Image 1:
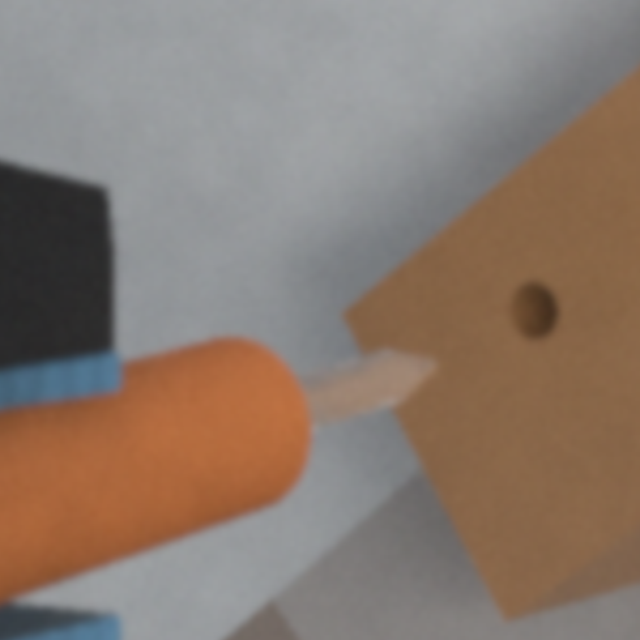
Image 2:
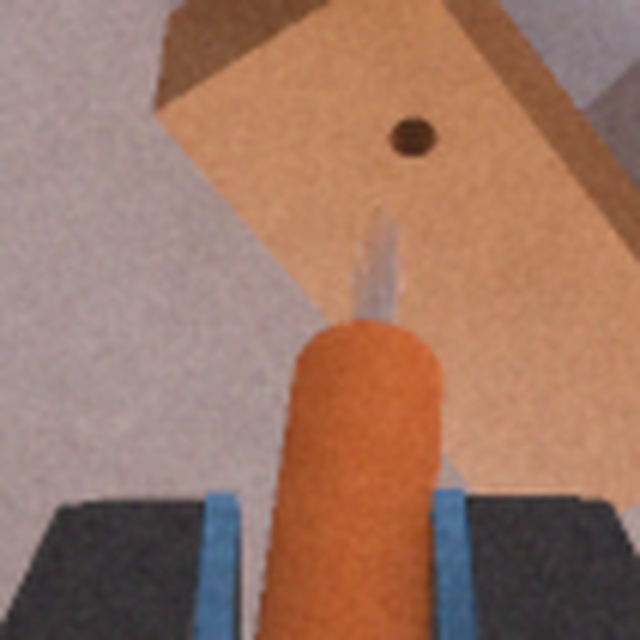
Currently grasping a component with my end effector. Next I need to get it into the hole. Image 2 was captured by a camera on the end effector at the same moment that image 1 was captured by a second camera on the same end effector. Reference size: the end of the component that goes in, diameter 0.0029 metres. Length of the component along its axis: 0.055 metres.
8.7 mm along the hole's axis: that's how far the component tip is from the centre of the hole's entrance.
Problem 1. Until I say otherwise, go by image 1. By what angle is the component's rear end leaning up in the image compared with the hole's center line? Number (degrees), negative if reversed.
-5
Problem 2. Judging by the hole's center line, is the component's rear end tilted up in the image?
no
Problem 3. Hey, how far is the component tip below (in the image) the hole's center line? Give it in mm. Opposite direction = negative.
2.1
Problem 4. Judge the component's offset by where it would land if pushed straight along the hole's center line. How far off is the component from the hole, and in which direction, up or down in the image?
2.1 mm down
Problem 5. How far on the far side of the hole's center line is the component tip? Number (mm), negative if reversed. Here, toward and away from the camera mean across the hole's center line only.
0.8
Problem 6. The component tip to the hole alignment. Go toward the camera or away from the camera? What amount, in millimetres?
0.8 mm toward
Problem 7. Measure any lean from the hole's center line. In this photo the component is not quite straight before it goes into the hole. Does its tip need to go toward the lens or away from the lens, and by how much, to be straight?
Toward the lens, 3°
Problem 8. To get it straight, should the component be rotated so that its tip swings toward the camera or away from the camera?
Toward the camera
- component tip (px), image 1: (433, 363)
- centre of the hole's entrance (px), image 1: (534, 311)
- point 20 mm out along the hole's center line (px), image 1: (304, 339)
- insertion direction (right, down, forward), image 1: [0.49, 0.00, 0.87]
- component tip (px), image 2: (384, 200)
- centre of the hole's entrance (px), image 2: (413, 138)
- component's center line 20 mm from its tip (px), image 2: (364, 412)
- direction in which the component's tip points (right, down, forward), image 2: [0.07, -0.50, 0.86]
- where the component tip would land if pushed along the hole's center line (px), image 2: (381, 132)
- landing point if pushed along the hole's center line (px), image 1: (527, 349)
